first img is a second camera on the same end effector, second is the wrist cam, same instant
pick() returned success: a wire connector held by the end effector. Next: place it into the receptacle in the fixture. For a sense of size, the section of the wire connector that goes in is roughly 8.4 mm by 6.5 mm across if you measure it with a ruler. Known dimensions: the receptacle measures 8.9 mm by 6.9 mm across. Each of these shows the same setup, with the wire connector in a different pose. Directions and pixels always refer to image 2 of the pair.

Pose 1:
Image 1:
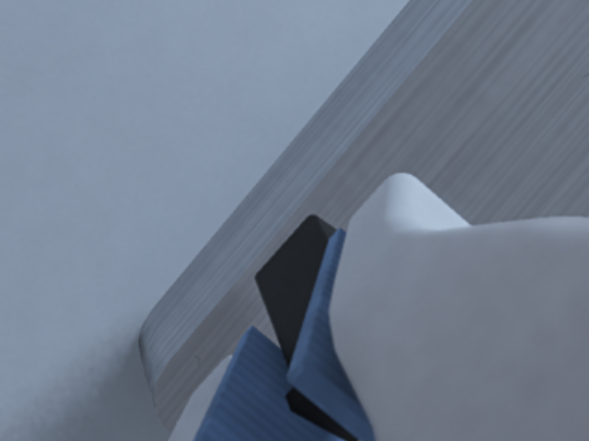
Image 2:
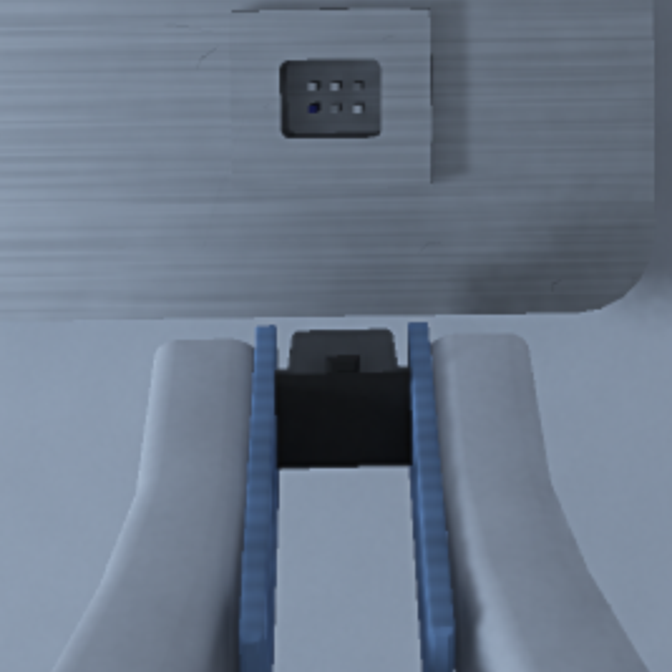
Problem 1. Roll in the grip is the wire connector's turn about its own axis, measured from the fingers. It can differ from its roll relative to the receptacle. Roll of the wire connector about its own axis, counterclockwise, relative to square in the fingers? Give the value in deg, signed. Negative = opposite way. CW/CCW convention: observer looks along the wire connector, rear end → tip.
0
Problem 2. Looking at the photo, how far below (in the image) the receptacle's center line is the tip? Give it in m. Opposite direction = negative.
+0.0219
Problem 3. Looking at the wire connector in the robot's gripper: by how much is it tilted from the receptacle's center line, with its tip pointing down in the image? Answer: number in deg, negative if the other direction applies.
0
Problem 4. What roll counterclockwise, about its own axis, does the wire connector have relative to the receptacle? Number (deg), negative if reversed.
0
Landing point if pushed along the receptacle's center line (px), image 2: (348, 347)

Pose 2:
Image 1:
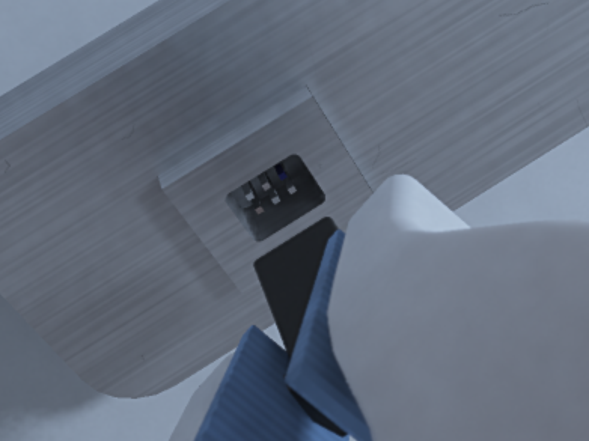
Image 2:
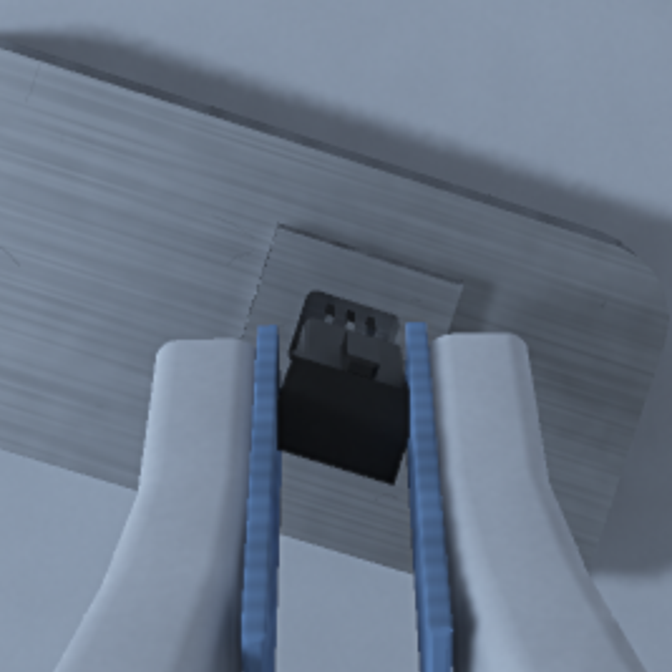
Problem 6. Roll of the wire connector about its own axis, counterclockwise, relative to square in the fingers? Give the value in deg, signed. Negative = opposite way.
-19
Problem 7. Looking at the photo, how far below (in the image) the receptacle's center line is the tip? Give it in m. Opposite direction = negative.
0.0000
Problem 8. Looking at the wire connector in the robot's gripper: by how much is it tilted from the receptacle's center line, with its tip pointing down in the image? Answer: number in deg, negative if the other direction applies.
0
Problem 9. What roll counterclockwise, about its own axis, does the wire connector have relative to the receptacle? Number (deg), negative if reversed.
0
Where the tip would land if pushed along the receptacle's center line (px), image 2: (343, 338)
